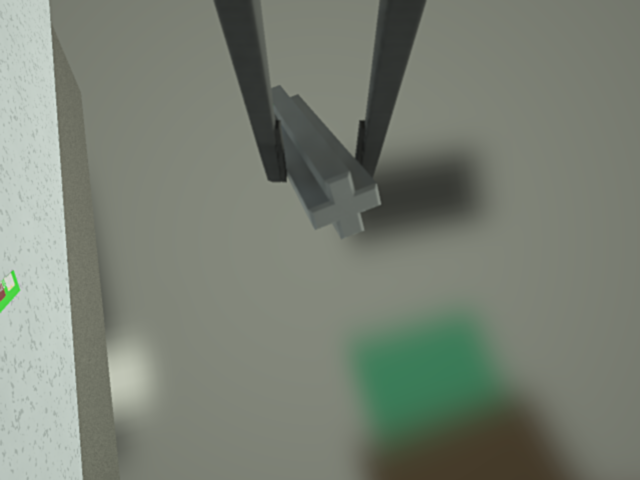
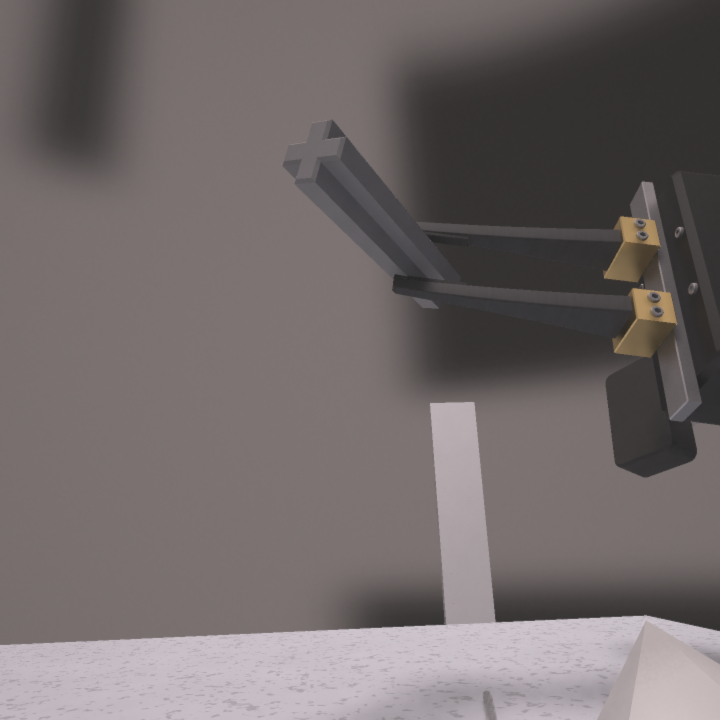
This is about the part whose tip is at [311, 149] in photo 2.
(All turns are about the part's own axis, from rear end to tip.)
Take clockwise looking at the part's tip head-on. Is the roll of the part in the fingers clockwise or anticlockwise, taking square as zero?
clockwise
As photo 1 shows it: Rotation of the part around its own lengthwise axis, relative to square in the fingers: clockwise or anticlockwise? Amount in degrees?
anticlockwise, 15.3°
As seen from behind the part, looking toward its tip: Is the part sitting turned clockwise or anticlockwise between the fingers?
anticlockwise
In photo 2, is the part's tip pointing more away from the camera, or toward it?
toward
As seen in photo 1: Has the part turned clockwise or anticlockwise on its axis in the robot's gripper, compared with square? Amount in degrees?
anticlockwise, 15.3°
